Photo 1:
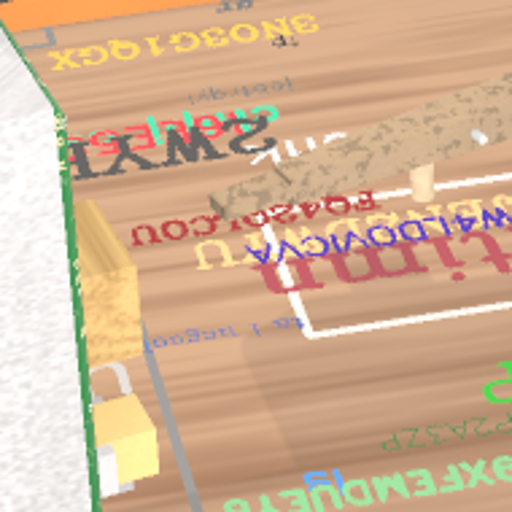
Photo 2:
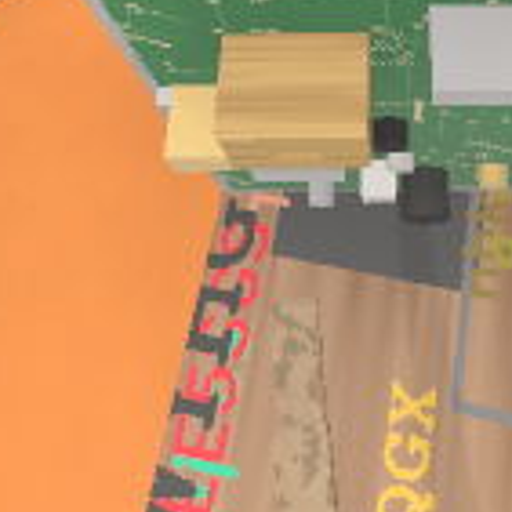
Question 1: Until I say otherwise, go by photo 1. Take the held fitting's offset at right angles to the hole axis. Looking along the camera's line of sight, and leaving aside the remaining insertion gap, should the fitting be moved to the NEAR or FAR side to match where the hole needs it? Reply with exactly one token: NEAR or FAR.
FAR
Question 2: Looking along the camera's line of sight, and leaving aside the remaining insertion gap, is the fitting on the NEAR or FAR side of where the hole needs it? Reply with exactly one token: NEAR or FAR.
NEAR
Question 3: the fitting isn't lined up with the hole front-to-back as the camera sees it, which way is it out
forward, toward the camera
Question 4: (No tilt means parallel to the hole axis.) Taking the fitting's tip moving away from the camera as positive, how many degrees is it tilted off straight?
-5.6°
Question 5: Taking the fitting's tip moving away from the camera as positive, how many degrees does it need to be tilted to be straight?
5.6°
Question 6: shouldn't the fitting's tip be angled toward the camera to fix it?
no
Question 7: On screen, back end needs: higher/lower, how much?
Lower, 4.4°
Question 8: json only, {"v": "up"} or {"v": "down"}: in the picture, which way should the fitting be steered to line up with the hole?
{"v": "down"}
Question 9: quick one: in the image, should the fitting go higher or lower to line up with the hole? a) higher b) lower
b
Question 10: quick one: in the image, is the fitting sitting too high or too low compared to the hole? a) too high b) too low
a
